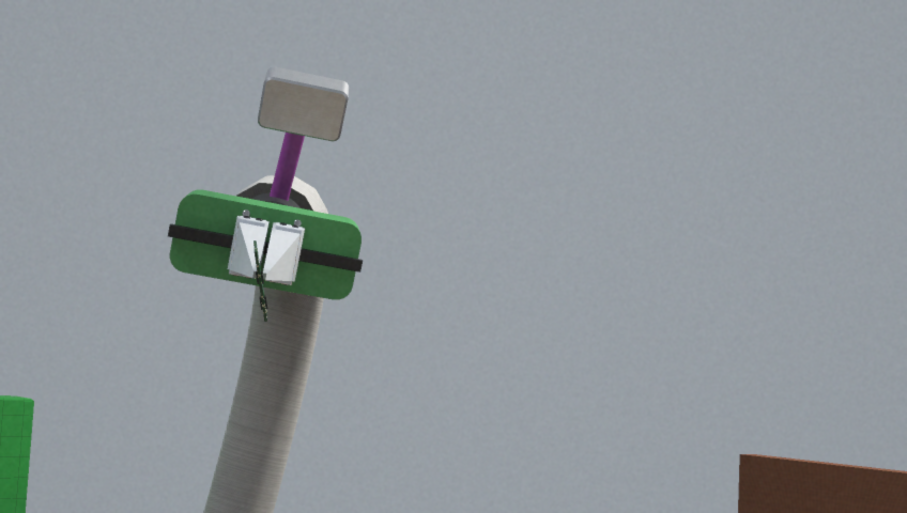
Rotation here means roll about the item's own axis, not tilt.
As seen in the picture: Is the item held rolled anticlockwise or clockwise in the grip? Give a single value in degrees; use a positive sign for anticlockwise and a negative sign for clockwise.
19

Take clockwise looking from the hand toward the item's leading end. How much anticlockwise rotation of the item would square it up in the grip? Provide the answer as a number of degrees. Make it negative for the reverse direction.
19

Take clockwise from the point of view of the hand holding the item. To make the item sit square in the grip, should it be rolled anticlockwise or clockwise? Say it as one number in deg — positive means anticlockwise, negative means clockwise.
19

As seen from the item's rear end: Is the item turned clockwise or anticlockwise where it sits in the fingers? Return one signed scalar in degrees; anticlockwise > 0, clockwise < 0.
-19

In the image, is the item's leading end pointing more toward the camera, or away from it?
Toward
